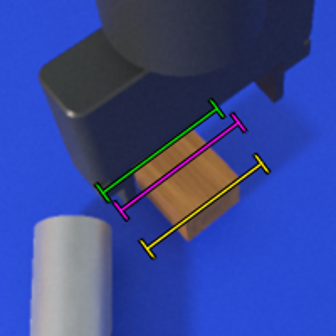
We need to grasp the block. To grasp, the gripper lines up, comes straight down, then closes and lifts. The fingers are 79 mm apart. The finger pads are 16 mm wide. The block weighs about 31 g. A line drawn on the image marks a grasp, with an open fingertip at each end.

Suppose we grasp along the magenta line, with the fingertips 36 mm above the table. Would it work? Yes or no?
No
